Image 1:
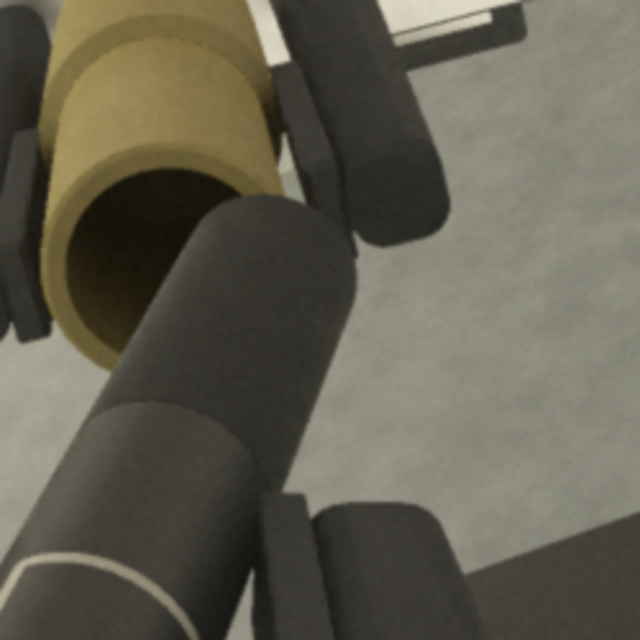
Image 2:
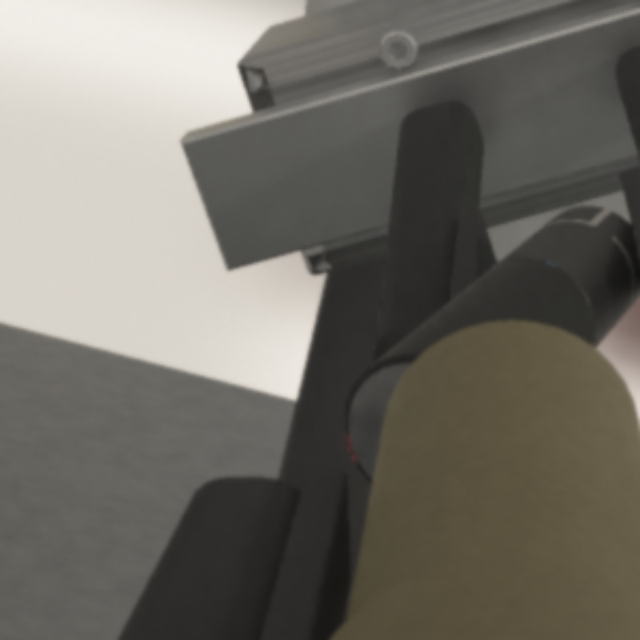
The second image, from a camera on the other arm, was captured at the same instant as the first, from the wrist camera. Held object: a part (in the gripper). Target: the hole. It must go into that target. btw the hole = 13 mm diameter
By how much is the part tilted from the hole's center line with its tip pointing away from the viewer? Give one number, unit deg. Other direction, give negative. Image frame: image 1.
-6
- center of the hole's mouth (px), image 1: [169, 268]
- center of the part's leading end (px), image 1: [272, 270]
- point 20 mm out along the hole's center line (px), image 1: [178, 395]
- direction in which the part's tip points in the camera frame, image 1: [0.29, -0.41, 0.86]
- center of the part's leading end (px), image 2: [416, 434]
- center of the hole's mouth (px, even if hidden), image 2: [511, 438]
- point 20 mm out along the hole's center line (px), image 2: [511, 323]
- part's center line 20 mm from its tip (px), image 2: [511, 341]
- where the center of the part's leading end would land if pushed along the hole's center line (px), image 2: [414, 451]
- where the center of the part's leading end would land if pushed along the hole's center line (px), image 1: [269, 257]

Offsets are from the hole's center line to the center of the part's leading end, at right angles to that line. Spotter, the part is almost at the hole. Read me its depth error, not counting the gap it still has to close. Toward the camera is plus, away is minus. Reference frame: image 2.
-1.3 mm

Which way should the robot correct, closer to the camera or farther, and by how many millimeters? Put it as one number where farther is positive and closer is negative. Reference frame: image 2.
-1.3 mm
